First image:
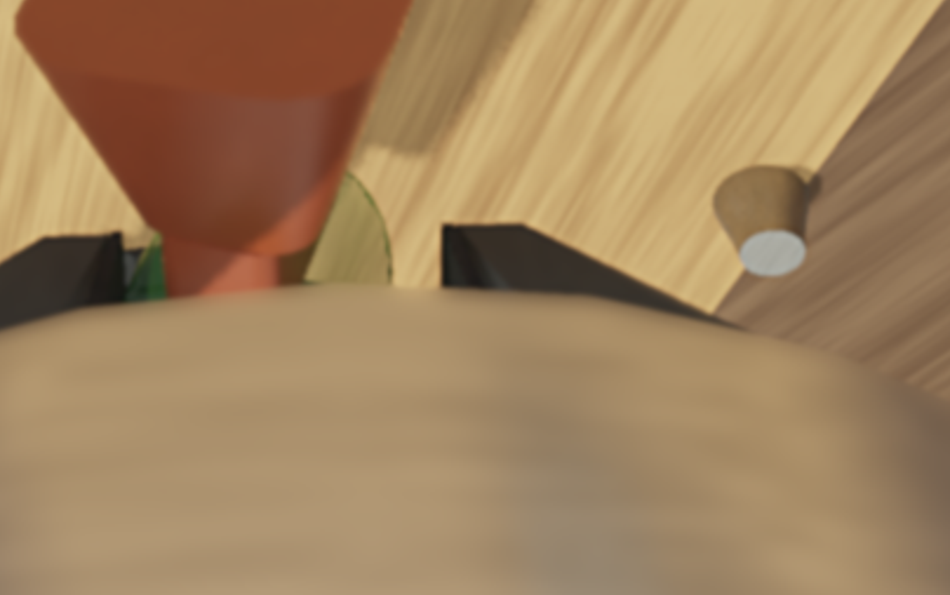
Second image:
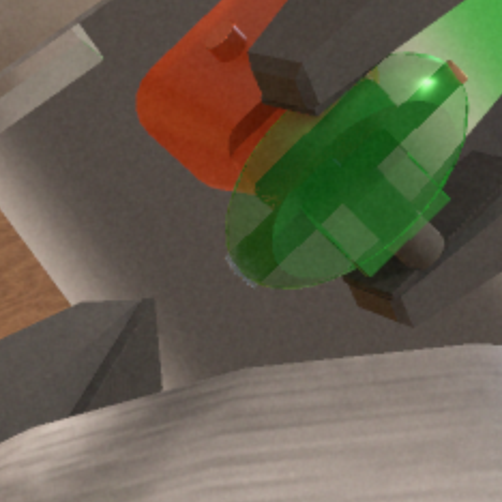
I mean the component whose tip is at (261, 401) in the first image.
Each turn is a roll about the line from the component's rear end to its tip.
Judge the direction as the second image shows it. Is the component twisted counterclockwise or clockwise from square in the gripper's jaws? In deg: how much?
counterclockwise, 18°
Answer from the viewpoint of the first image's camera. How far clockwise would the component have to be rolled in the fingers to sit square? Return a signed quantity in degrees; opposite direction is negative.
-18
